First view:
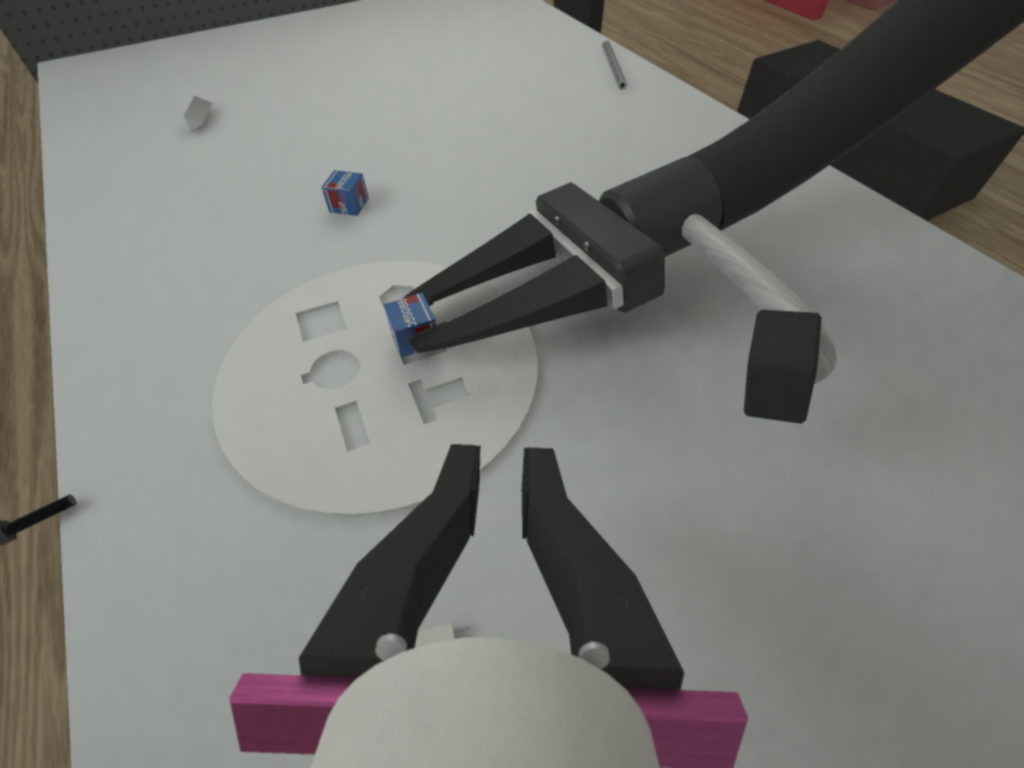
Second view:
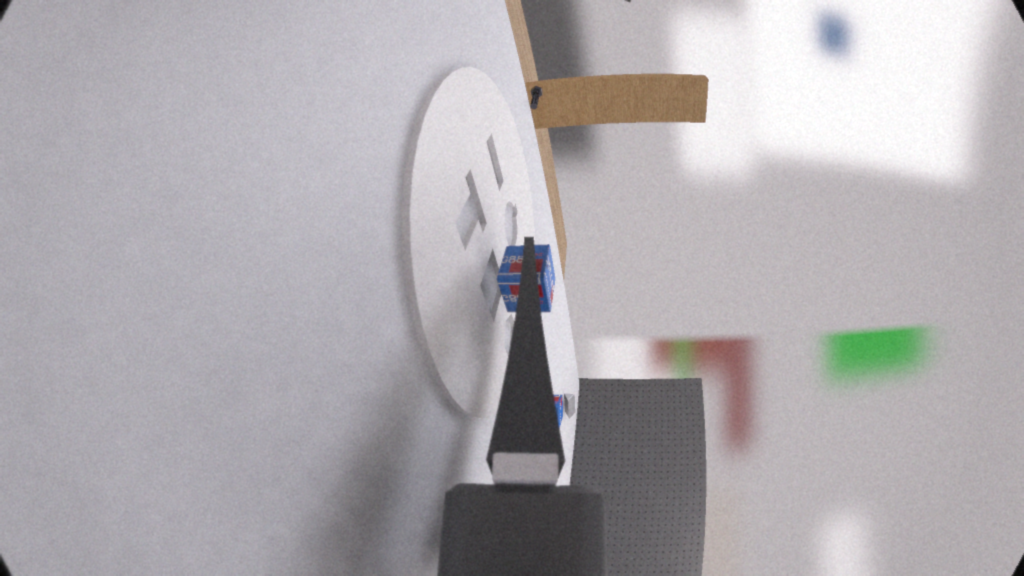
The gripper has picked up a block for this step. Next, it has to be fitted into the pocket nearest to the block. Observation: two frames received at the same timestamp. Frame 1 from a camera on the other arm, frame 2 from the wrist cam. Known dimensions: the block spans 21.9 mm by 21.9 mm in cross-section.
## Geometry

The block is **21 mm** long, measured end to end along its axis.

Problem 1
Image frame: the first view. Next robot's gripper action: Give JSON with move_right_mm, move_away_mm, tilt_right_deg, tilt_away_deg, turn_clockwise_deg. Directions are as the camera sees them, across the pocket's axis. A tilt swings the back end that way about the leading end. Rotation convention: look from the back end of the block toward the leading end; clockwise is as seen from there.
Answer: {"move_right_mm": 1.4, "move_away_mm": 2.4, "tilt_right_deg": 0, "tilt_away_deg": 0, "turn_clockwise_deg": 0}
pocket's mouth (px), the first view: [418, 342]
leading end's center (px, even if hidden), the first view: [415, 338]
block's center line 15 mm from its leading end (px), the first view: [410, 319]
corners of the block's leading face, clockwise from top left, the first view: [391, 331], [427, 320], [439, 345], [402, 357]
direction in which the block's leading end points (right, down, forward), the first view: [0.01, 0.61, 0.79]
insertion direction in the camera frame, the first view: [0.01, 0.61, 0.79]
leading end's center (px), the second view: [506, 279]
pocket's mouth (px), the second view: [493, 285]
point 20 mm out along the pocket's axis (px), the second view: [534, 284]
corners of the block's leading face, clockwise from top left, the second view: [505, 247], [514, 279], [506, 311], [496, 278]
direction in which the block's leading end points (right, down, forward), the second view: [-0.96, 0.01, 0.27]
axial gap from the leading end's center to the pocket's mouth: 6.6 mm
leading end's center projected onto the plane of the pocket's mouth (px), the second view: [492, 279]
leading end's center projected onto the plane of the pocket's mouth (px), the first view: [416, 346]
